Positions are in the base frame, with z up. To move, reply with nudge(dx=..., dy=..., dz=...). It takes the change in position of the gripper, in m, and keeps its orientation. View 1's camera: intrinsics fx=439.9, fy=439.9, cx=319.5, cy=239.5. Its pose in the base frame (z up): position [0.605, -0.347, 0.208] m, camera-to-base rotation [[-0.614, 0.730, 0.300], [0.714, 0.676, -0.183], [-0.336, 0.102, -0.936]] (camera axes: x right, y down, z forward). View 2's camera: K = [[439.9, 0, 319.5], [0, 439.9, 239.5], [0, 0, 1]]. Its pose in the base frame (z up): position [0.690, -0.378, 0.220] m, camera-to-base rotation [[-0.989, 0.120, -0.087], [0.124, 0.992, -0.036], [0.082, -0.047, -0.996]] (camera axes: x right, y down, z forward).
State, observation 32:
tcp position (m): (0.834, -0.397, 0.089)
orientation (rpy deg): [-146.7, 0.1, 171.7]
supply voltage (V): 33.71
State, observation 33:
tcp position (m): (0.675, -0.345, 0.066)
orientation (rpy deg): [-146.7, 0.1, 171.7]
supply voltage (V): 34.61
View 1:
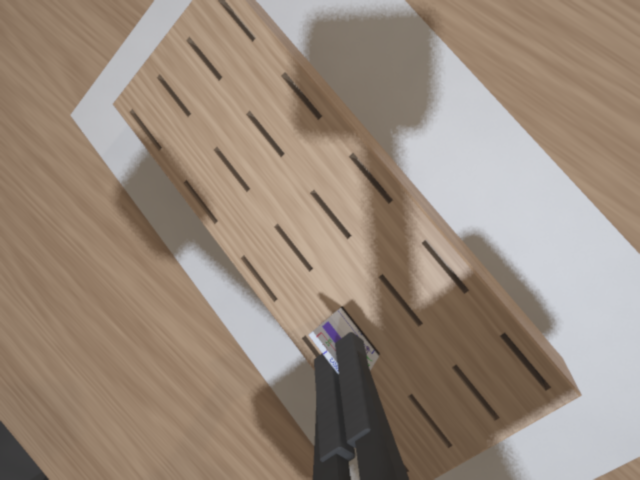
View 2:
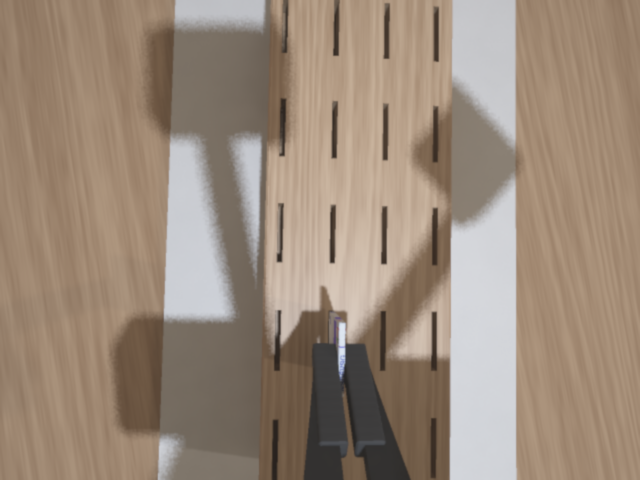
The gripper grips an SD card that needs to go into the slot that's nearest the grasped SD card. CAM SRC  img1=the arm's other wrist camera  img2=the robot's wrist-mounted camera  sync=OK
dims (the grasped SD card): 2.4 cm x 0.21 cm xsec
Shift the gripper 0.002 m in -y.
nudge(dx=0.000, dy=-0.002, dz=0.000)
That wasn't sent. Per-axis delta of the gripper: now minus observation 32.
(-0.159, 0.052, -0.023)
